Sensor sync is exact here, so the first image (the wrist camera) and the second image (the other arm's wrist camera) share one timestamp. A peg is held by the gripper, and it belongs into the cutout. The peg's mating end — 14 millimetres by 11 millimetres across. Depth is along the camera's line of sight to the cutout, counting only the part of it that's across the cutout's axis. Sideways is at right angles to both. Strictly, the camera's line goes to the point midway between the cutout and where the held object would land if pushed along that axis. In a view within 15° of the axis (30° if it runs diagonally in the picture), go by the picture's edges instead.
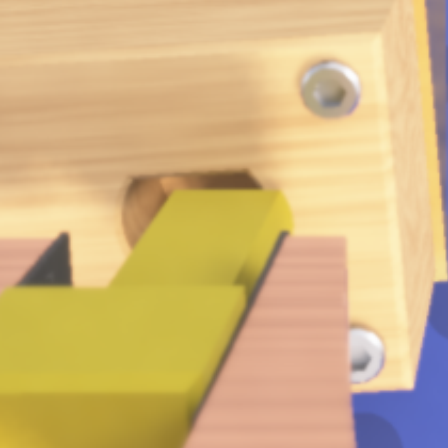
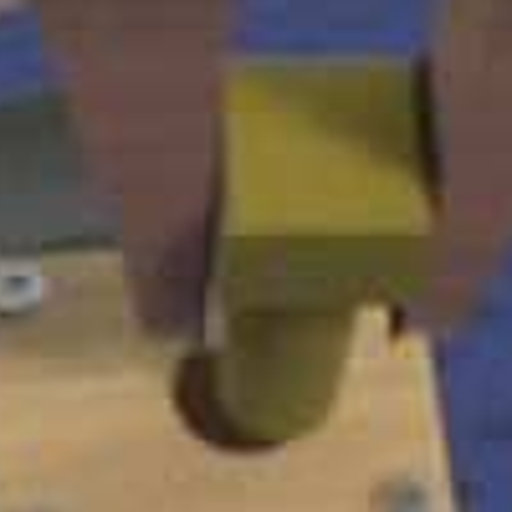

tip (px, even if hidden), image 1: (230, 222)
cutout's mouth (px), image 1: (193, 221)
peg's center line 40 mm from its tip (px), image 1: (120, 417)
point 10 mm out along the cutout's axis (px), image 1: (168, 260)
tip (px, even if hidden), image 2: (278, 386)
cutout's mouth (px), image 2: (242, 387)
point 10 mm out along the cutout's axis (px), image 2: (247, 346)
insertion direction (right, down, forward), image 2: [-0.11, 0.33, 0.94]
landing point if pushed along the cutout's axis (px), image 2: (278, 387)
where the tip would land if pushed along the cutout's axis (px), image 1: (230, 222)

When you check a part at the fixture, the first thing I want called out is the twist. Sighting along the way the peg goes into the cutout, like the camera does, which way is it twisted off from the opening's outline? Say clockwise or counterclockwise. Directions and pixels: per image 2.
clockwise

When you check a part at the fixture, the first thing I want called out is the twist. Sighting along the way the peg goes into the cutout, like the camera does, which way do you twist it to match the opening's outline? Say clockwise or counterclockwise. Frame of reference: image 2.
counterclockwise

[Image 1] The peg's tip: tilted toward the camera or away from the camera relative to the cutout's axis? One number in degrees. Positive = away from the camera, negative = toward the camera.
0
